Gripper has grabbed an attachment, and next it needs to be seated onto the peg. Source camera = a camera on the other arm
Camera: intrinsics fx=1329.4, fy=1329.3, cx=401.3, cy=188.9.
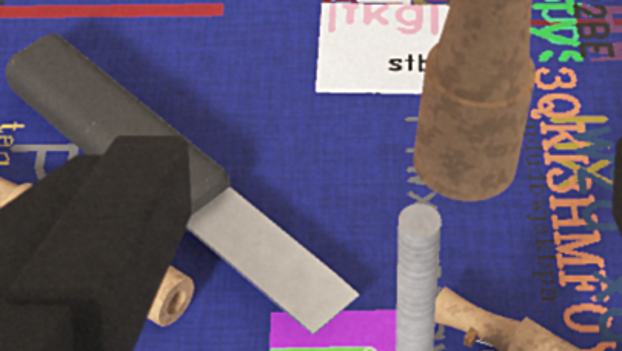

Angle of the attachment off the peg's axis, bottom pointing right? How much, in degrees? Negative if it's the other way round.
-4
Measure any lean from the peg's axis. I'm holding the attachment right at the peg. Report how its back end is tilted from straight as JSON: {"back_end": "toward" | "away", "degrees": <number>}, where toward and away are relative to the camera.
{"back_end": "away", "degrees": 4}
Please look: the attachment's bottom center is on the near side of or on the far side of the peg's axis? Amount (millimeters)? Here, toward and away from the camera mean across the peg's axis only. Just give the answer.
near side, 7.1 mm
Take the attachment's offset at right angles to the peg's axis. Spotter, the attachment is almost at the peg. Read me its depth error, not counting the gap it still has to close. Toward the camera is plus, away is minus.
+7.1 mm
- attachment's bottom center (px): [464, 163]
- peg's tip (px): [419, 220]
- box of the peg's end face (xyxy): [398, 203, 440, 237]
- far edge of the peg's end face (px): [420, 203]
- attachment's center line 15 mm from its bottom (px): [478, 78]
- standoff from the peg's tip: 22.2 mm
